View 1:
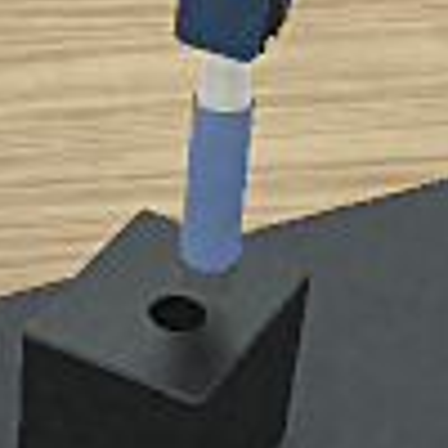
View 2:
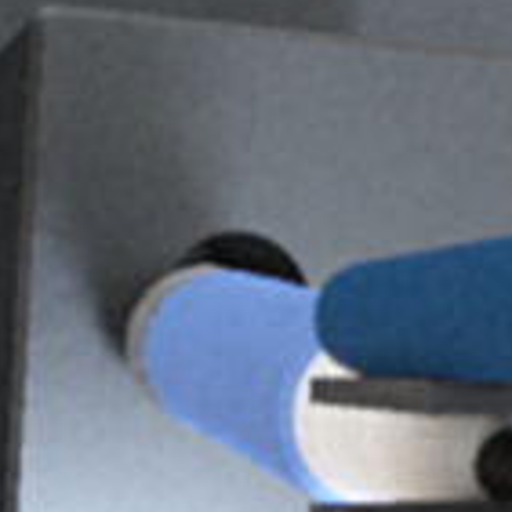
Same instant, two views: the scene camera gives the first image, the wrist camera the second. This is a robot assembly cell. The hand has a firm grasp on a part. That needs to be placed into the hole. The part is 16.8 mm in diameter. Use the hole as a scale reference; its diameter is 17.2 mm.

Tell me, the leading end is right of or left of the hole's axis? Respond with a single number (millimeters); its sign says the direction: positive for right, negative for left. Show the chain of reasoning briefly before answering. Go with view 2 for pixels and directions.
Leading end at (202, 344), hole at (237, 306)
Gap along the axis ≈ 11.3 mm
Pushed straight in, it lands at (182, 340)
Its miss has a component of 55.2 px left
Scale that way ≈ 8.73 px/mm
Offset = 55.2 / 8.73 = 6.3 mm
Answer: -6.3

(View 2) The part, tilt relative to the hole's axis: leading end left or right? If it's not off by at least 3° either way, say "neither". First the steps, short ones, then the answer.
Leading end at (202, 344)
50 mm back along its center line: (345, 400)
If it were straight, that would be at (323, 366)
The difference has a component of 22.0 px right
At about 11.55 px/mm, that's 22.0 / 11.55 = 1.9 mm
Its back end leans asin(1.9 / 50) = 2° that way, so its leading end points left
Answer: neither

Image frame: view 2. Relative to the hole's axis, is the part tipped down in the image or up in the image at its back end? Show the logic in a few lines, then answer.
Leading end at (202, 344)
50 mm back along its center line: (345, 400)
If it were straight, that would be at (323, 366)
The difference has a component of 34.3 px down in the image
At about 11.91 px/mm, that's 34.3 / 11.91 = 2.9 mm
Its back end leans asin(2.9 / 50) = 3° that way, so its leading end points up in the image
Answer: down

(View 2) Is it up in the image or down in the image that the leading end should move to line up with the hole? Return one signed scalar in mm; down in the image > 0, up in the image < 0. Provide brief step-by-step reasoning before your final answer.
Leading end at (202, 344), hole at (237, 306)
Gap along the axis ≈ 11.3 mm
Pushed straight in, it lands at (182, 340)
Its miss has a component of 34.1 px down in the image
Scale that way ≈ 8.81 px/mm
Offset = 34.1 / 8.81 = 3.9 mm
Answer: -3.9
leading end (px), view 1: (206, 282)
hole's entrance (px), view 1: (177, 313)
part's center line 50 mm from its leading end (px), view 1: (220, 129)
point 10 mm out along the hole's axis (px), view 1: (180, 286)
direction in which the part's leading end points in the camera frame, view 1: [0.00, 0.77, 0.64]
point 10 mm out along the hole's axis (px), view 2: (257, 307)
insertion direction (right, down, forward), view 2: [-0.35, -0.04, 0.94]
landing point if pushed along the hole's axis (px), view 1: (202, 312)
